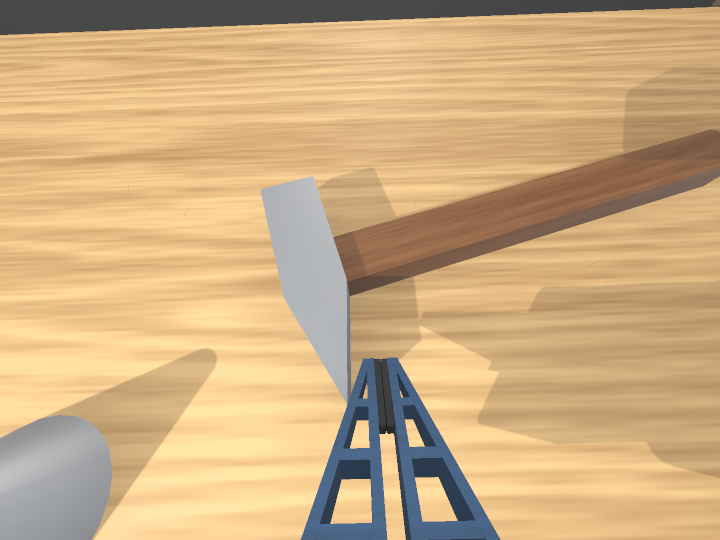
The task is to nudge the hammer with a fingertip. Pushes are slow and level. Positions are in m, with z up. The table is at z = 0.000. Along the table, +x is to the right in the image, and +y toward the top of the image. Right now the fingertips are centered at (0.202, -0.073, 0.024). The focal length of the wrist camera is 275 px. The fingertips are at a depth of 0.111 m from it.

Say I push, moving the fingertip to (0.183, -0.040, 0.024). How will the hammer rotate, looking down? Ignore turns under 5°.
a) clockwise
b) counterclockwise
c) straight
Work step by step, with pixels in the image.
The push goes from (380, 362) to (335, 286).
In the image, it goes mostly up.
The center of mass is at (343, 258). Projected to the push's height, it's at (341, 248).
The push's line passes left of the center of mass.
Pushing up, left of the center of mass, turns it clockwise.
Answer: a

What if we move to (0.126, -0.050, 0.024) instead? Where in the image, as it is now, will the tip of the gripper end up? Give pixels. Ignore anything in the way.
(206, 308)

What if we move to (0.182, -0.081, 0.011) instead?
(332, 385)
